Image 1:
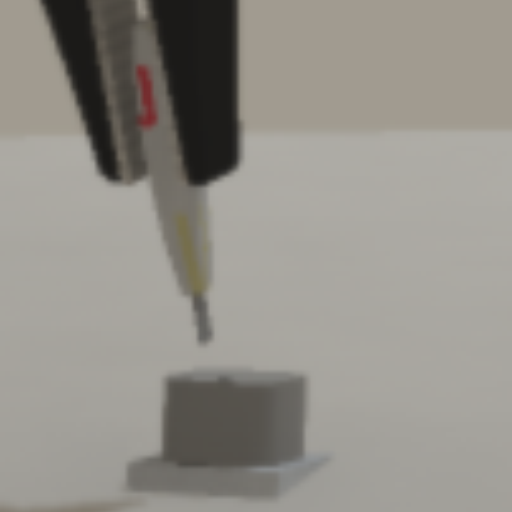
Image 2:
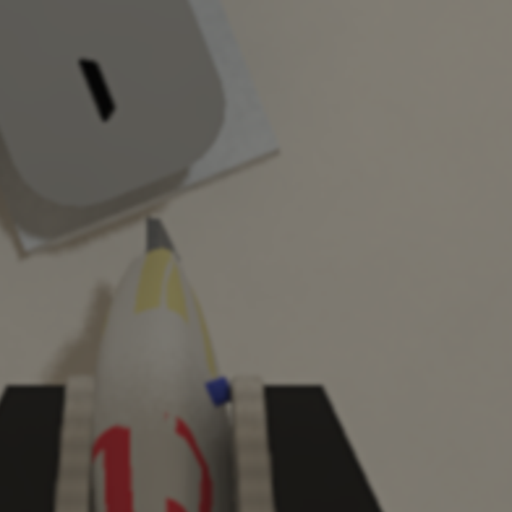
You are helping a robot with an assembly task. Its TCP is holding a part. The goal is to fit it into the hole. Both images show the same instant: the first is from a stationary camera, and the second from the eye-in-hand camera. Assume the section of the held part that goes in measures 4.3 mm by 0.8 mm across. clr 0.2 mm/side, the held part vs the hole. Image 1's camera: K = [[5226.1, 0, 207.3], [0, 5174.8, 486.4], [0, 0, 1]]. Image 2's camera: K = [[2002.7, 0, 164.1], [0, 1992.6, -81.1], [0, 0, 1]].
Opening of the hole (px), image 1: (225, 377)
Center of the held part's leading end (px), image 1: (206, 340)
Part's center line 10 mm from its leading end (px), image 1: (193, 267)
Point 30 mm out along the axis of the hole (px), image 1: (234, 150)
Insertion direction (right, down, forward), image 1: [-0.04, 0.99, 0.10]
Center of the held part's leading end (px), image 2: (164, 241)
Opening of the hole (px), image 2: (98, 88)
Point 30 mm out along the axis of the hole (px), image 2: (97, 127)
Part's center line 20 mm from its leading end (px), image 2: (164, 393)
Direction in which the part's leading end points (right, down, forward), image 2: [0.00, -0.28, 0.96]
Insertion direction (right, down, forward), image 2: [-0.03, 0.01, 1.00]
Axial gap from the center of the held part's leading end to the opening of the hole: 5.6 mm
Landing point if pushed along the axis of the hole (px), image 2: (162, 229)
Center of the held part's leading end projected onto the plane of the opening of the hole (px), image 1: (205, 383)

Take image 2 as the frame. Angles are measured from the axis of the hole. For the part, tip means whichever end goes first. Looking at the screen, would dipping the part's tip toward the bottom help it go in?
Yes

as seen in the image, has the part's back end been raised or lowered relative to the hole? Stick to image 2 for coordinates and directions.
it's been lowered.

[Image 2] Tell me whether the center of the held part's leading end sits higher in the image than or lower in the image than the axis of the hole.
Lower

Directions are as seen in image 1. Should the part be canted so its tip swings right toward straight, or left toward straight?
Left

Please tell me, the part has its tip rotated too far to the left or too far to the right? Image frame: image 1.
Too far to the right.
